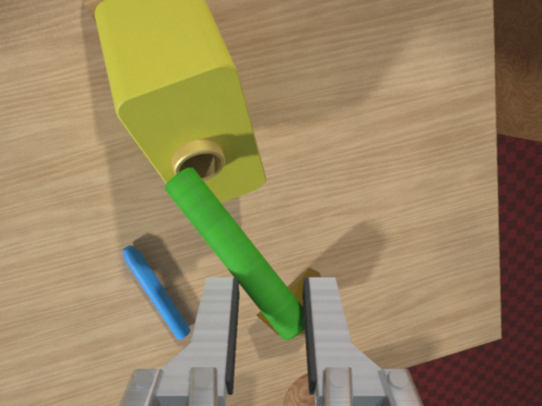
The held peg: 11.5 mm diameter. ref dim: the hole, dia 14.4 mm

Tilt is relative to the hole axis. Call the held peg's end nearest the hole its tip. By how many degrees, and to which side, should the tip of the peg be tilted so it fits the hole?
20.7° to the right

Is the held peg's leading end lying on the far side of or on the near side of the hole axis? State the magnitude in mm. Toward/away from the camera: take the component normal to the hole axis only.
Near side, 2 mm

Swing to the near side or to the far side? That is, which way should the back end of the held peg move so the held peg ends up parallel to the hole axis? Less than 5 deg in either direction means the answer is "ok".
Near side

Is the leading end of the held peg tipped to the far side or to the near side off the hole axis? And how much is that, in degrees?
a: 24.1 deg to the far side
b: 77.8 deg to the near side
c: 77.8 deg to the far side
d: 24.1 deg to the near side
d

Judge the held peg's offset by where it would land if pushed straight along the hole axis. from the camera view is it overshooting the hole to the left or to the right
to the left
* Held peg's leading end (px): (177, 177)
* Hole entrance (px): (200, 167)
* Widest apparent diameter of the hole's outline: 43 px
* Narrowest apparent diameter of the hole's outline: 25 px
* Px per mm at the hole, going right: 3.0
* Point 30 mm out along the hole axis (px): (226, 245)
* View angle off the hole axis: 53.9 deg
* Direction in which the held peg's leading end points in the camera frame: [-0.62, -0.78, 0.01]
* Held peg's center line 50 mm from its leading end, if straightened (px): (220, 325)
